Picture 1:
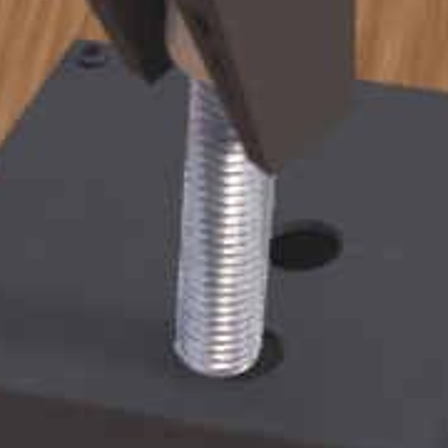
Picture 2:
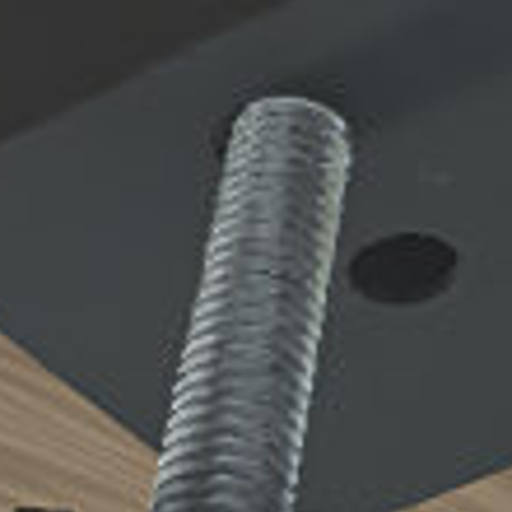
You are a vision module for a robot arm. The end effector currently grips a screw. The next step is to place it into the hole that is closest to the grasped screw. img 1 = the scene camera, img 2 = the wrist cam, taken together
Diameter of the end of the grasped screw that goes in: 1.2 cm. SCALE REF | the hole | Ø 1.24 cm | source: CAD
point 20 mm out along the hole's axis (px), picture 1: (228, 240)
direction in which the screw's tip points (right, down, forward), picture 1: [-0.11, 0.71, 0.69]

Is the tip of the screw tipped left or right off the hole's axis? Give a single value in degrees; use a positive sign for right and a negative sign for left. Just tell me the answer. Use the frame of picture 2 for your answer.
11

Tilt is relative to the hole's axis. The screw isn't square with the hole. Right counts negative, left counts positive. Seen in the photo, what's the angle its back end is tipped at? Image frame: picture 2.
11°

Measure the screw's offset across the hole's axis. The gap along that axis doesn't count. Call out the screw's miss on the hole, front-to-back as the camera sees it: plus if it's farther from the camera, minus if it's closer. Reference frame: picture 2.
-2.3 mm

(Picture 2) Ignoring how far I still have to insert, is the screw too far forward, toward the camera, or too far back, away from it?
It's too far forward.
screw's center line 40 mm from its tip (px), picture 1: (232, 142)

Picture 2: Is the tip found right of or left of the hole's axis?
right
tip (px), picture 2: (294, 133)
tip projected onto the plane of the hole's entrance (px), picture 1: (218, 353)
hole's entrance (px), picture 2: (274, 141)
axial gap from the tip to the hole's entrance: 1.2 mm
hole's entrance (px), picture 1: (240, 352)
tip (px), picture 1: (218, 347)
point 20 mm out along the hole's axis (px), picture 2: (284, 298)
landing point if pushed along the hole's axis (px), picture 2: (293, 124)
